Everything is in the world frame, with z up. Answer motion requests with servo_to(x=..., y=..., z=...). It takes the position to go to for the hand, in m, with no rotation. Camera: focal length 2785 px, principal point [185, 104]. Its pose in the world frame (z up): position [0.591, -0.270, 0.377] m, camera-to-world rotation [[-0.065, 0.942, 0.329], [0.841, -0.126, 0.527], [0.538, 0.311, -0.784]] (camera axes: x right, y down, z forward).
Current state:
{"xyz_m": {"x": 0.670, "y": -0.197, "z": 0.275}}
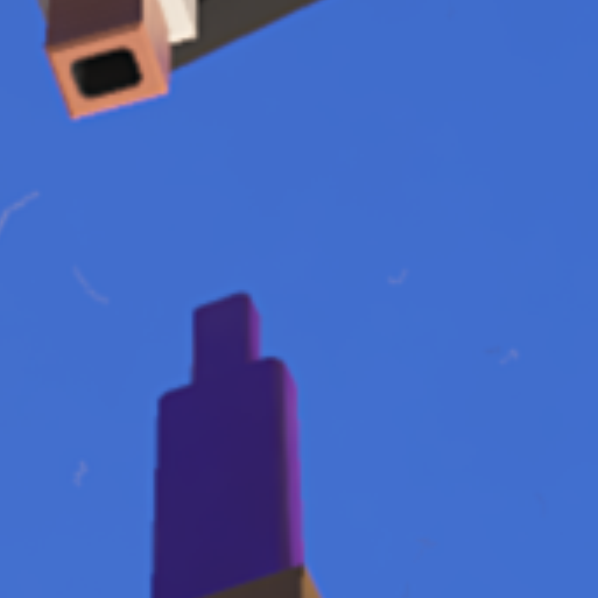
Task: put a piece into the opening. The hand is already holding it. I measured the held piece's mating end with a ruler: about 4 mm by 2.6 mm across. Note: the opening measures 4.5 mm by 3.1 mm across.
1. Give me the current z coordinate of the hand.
0.275
